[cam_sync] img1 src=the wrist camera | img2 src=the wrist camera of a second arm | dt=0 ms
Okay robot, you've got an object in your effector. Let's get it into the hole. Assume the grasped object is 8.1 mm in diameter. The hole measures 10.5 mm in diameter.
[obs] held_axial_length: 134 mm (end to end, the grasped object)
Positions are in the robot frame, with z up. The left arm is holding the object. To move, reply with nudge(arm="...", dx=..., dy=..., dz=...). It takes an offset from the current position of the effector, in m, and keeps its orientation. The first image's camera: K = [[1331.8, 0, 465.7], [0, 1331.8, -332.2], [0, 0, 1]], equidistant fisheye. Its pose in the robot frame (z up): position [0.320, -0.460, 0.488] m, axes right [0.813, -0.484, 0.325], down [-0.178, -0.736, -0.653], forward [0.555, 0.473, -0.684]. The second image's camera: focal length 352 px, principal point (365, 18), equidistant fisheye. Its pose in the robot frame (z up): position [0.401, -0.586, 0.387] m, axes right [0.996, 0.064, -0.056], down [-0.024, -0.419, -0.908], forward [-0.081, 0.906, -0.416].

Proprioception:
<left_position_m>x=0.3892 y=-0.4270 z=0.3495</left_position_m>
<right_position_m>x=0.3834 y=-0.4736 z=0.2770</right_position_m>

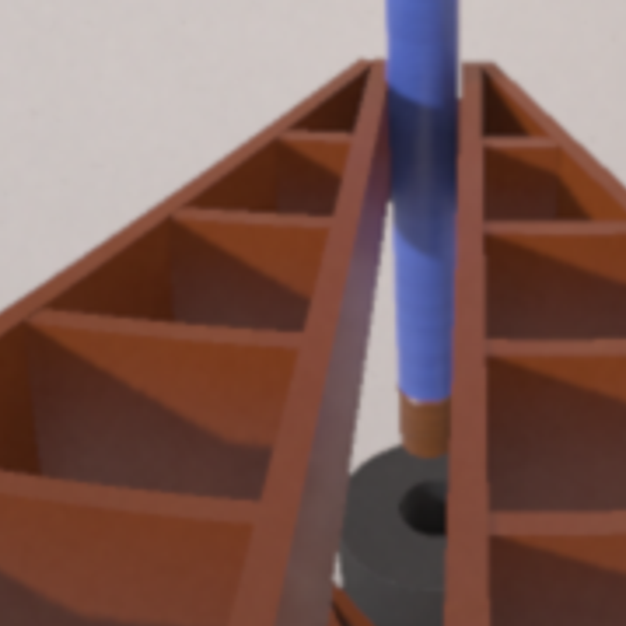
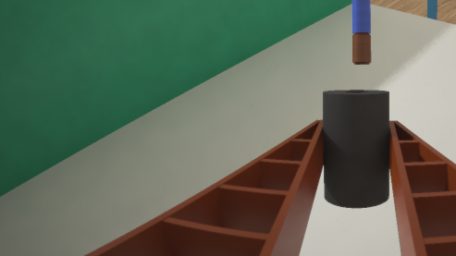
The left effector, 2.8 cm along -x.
nudge(arm="left", dx=-0.0280, dy=0.0000, dz=0.0000)
